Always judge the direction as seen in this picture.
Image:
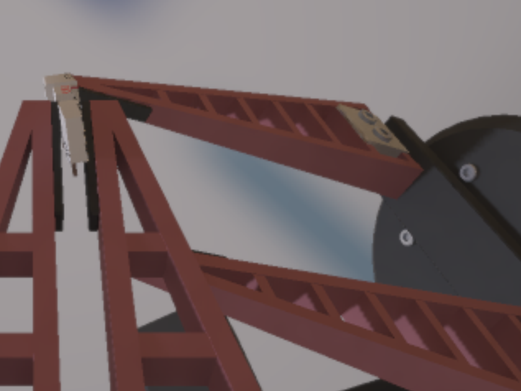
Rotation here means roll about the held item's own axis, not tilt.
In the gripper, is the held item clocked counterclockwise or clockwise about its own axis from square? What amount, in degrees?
8.0° counterclockwise
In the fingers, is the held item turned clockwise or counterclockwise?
counterclockwise
